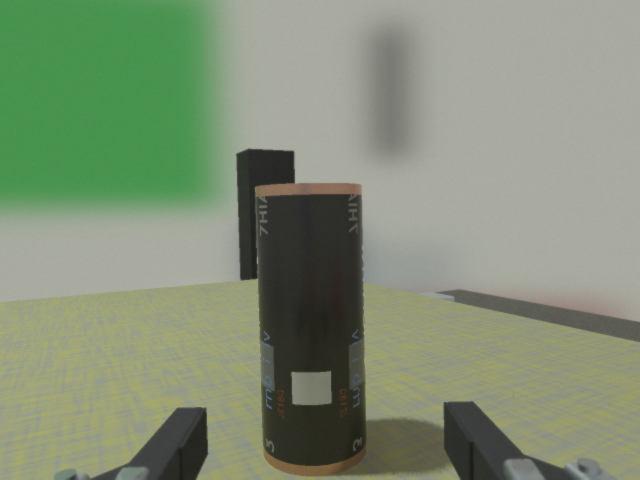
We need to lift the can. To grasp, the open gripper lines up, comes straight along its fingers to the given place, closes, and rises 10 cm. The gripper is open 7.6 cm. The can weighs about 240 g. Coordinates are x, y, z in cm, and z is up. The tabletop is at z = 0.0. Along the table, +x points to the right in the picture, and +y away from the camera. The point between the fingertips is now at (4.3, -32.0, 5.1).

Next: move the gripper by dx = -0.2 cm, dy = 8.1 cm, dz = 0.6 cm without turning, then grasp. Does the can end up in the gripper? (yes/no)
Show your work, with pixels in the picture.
Open fingertips: (243, 343) and (396, 340)
Their height above the table: 5.7 cm
Way in: clear.
The fingers overlap it by 2.1 cm from their tips.
Width at the pads: 5.0 cm
Once gripped, the pads press on it about 20° from head-on.
Weight: about 240 g
Center of mass: (311, 319)
The pads can hold that.
Answer: yes

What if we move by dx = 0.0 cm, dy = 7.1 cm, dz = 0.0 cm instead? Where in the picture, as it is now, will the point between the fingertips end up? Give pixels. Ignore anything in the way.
(323, 359)

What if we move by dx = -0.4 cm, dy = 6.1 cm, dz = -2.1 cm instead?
(317, 412)

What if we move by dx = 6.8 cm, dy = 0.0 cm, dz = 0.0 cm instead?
(535, 423)

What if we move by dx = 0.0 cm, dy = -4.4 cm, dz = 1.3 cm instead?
(326, 459)

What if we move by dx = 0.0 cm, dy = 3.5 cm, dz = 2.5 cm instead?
(323, 326)

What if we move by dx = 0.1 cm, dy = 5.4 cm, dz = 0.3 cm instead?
(325, 364)

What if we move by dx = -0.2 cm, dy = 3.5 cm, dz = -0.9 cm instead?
(318, 410)
